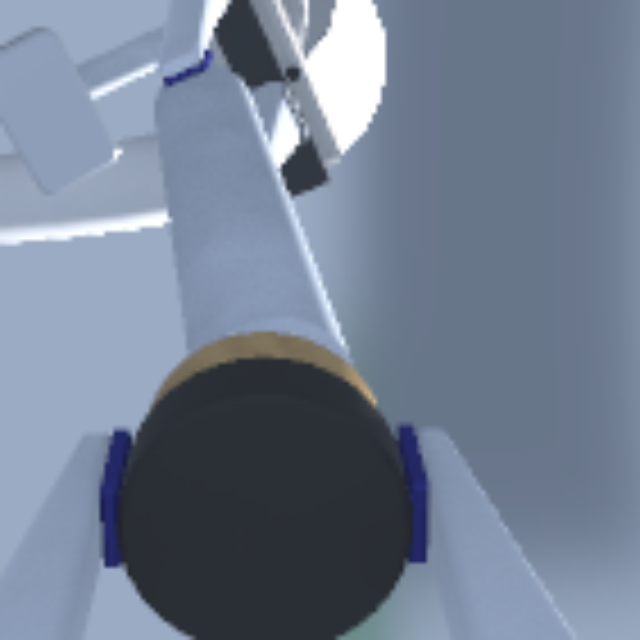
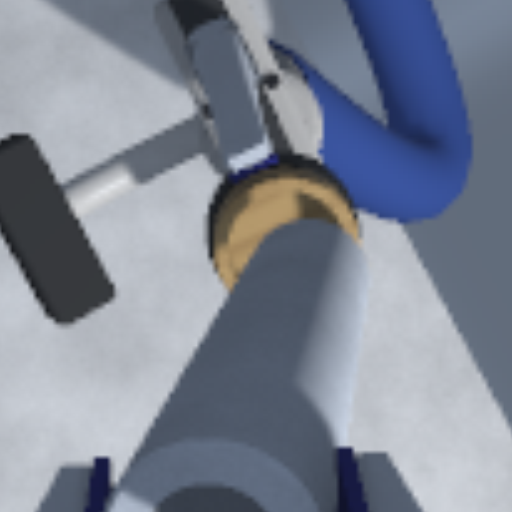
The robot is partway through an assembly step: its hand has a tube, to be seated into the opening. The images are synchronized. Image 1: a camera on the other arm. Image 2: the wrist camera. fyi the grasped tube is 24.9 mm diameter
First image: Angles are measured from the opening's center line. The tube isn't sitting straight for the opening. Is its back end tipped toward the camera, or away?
Toward

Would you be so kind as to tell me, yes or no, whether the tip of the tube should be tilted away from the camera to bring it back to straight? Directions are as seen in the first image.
No

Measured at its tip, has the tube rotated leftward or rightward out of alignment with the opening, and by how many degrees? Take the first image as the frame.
Rightward, 7°

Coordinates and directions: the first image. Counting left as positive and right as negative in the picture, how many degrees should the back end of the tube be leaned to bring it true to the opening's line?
-7°

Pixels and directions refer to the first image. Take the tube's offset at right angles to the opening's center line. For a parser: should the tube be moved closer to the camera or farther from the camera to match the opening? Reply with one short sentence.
It should be moved closer to the camera.

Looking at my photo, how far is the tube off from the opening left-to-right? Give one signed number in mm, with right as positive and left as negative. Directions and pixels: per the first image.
+2 mm

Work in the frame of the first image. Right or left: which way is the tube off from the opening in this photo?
It's off to the right.
